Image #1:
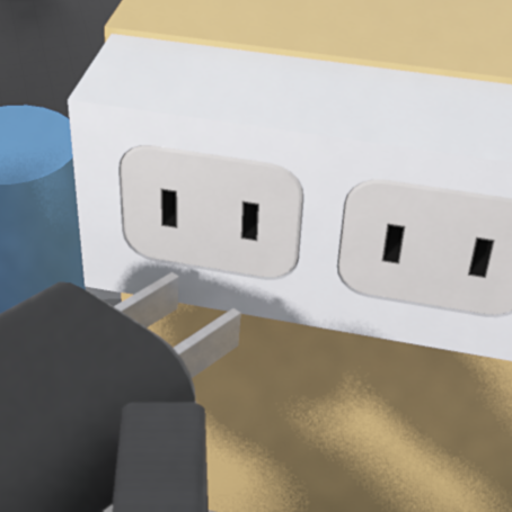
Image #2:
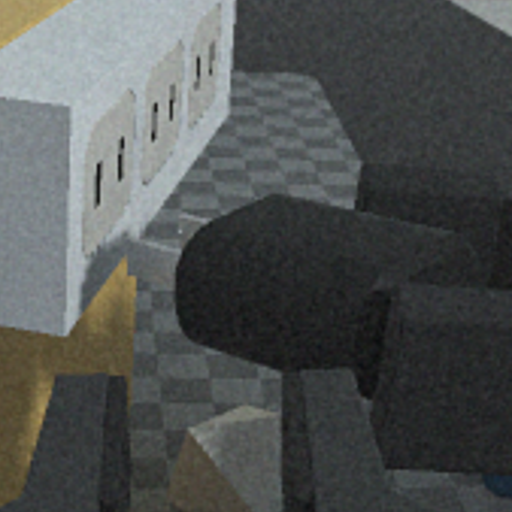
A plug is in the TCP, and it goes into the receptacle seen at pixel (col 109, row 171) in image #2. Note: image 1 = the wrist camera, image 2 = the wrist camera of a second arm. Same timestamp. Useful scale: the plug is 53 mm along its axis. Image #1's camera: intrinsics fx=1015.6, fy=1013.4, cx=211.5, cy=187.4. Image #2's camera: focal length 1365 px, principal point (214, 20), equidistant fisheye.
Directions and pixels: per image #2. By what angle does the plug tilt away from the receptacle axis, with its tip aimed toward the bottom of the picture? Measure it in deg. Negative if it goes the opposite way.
-5
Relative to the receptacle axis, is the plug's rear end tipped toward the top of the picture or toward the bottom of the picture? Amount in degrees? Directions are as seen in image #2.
Down, 5°
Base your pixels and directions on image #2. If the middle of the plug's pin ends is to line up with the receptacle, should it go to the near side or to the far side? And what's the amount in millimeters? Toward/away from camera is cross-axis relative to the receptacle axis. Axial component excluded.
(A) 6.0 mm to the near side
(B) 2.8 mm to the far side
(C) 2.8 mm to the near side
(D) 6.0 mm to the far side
A
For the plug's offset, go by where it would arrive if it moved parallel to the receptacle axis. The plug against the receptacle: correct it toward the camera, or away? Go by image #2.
toward the camera
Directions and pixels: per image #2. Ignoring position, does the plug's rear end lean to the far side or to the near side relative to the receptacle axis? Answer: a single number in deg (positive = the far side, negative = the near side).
-29
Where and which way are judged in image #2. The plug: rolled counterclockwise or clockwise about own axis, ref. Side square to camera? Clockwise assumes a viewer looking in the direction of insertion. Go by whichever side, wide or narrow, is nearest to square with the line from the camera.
Counterclockwise
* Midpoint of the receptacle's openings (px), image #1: (209, 214)
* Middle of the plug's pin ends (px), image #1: (206, 307)
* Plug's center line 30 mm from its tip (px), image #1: (56, 403)
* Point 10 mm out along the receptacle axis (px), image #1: (193, 256)
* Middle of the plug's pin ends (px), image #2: (154, 243)
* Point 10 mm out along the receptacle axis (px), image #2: (169, 180)
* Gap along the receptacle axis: 7.7 mm
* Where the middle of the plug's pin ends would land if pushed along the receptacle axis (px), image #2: (109, 236)
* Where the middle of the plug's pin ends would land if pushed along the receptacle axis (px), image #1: (217, 274)
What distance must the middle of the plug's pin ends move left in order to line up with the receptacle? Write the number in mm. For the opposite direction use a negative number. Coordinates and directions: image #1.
4.5
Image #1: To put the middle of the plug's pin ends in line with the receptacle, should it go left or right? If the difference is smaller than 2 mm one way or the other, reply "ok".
Left
